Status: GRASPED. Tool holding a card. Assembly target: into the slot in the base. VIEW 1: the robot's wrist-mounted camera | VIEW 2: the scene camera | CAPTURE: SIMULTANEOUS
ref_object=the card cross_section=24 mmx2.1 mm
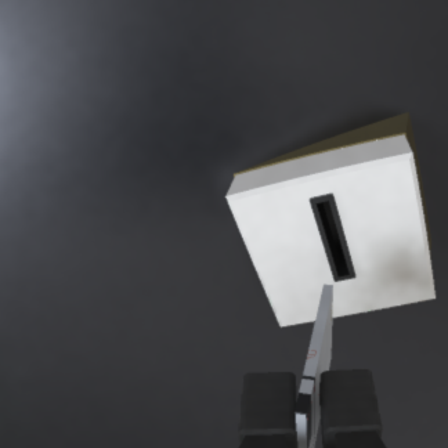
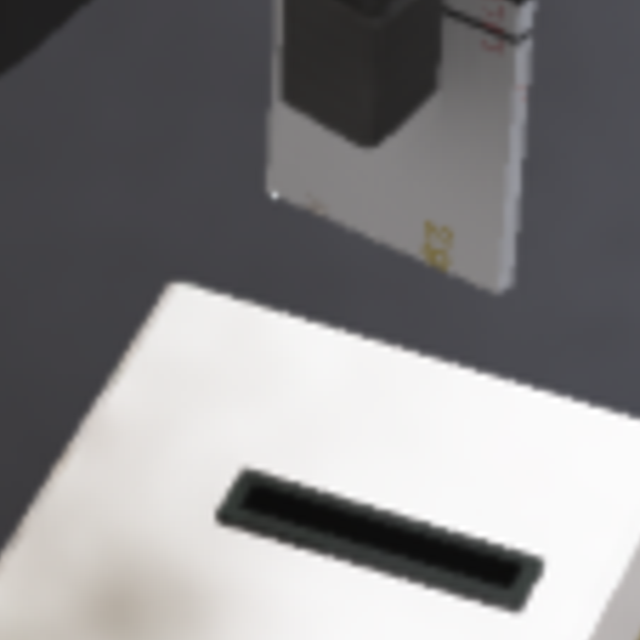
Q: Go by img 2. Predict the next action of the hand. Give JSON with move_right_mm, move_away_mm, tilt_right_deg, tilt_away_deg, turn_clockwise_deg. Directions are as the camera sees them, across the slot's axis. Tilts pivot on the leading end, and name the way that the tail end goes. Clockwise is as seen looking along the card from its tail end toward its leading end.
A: {"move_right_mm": 0.9, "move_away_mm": -2.1, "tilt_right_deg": 0, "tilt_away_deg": -9, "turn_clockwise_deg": -15}
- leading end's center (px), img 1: (327, 323)
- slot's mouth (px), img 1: (333, 240)
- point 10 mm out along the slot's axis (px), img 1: (333, 260)
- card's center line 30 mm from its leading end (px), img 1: (304, 438)
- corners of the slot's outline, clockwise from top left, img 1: (315, 203), (328, 200), (349, 275), (338, 277)
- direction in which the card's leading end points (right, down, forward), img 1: [0.18, -0.65, 0.74]
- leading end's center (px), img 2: (388, 238)
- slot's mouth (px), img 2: (381, 536)
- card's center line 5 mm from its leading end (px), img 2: (391, 188)
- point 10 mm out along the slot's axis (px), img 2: (386, 452)
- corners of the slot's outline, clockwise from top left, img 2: (252, 481), (524, 564), (510, 590), (237, 507)
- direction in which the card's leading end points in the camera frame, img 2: [-0.11, 0.76, 0.64]
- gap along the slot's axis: 32.4 mm
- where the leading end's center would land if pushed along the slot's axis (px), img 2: (371, 518)
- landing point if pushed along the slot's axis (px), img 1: (329, 246)
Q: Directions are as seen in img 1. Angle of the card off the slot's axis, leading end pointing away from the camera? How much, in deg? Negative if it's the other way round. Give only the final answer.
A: -5
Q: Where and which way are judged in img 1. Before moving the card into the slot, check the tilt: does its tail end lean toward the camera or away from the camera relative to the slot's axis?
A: away
